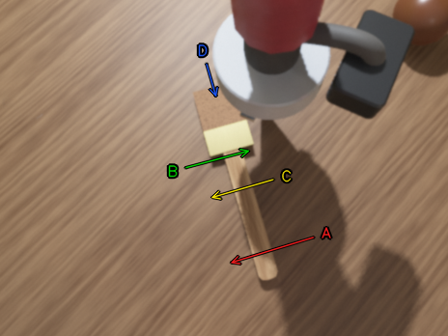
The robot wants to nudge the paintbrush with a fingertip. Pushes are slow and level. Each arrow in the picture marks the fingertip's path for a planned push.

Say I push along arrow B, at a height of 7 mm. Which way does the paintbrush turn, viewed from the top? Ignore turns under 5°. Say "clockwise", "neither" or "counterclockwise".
clockwise
